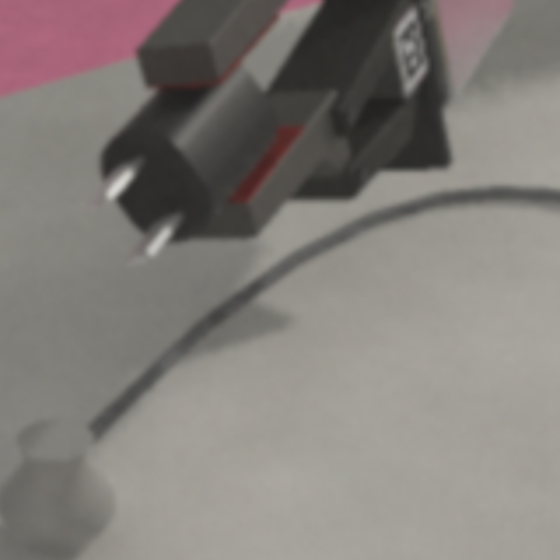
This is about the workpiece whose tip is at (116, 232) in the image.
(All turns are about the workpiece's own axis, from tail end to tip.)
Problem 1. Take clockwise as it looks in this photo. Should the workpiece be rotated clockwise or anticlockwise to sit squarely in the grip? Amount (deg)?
23.7° clockwise
